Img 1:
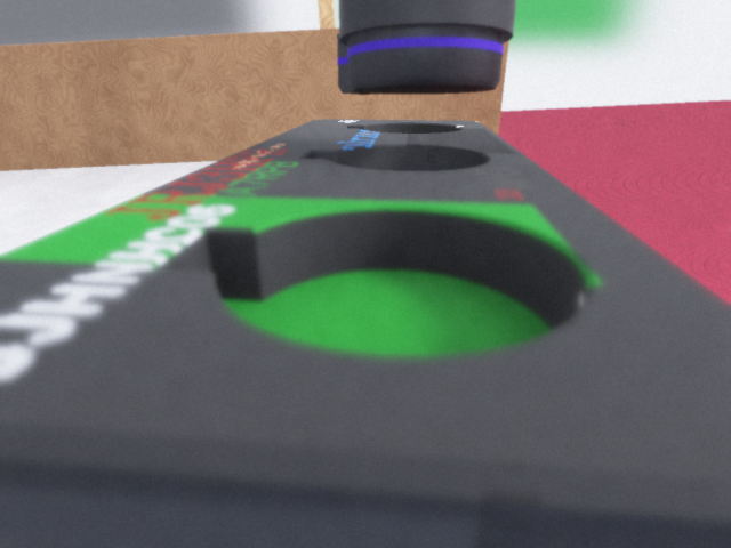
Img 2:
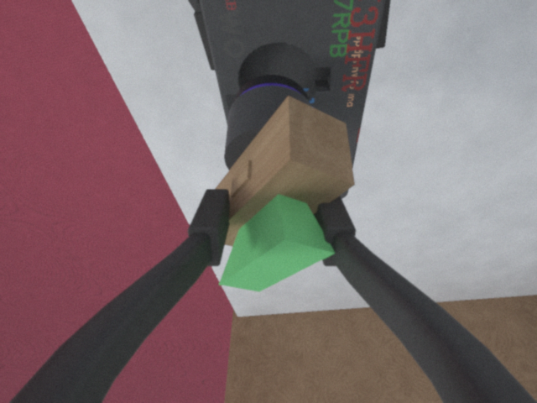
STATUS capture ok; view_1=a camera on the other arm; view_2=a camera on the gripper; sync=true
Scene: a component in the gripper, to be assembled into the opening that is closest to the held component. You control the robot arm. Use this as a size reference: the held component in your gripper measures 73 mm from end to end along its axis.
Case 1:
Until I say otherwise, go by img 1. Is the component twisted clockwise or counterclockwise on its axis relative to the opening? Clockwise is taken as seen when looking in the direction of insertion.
clockwise

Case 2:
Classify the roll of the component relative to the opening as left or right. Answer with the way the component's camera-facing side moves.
left

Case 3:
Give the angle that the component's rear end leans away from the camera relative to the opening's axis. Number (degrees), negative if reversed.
+5

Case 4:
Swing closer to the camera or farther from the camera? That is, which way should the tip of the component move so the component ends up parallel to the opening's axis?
farther

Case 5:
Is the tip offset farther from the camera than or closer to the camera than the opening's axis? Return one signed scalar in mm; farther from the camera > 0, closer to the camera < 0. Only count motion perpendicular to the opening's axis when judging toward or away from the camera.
+1.7

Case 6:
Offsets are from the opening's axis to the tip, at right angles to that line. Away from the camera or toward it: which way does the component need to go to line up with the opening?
toward

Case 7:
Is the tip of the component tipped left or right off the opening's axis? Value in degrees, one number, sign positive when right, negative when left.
+1

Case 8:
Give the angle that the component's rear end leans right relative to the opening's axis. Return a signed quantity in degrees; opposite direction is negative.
-1

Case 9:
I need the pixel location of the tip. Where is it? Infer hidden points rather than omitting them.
(422, 90)

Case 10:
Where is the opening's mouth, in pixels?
(406, 155)

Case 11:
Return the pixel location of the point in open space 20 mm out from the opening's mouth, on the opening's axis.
(410, 55)

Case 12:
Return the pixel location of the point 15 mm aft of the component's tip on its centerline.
(425, 10)

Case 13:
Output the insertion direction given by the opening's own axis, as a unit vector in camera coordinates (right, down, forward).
[0.00, 0.91, 0.41]

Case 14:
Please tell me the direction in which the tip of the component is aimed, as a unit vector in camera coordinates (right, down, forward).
[0.00, 0.95, 0.32]

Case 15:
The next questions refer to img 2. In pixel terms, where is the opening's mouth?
(278, 82)

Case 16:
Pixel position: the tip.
(271, 104)

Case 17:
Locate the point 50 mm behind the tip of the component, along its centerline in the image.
(270, 206)

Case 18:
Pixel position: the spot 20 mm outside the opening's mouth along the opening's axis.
(277, 111)

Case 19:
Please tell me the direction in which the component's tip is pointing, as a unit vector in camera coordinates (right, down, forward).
[0.01, -0.85, 0.53]

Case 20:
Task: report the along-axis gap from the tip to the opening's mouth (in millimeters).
13.4 mm

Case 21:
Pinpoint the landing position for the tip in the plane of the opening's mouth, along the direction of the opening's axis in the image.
(272, 86)

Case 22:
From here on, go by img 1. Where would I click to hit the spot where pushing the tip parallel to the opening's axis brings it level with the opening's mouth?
(419, 154)

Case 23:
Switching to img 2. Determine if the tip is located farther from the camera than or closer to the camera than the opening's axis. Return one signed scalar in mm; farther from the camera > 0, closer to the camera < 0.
+1.9

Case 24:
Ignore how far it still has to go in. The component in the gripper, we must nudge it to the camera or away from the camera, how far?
To the camera, 1.9 mm.
